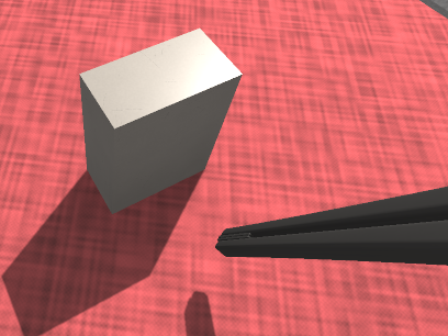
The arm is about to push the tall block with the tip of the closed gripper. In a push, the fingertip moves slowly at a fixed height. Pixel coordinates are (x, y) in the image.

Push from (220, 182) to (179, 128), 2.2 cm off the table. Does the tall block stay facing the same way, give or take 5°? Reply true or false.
false
